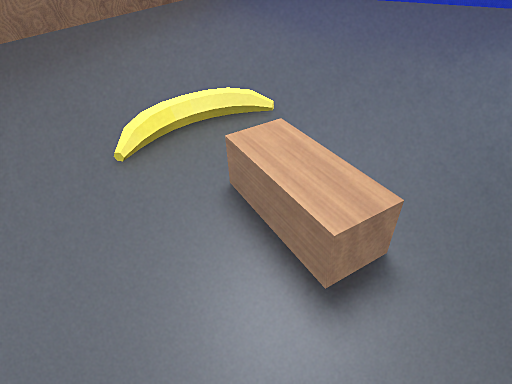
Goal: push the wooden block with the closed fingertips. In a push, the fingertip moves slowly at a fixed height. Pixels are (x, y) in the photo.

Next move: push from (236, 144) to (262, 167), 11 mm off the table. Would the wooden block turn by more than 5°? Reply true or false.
false
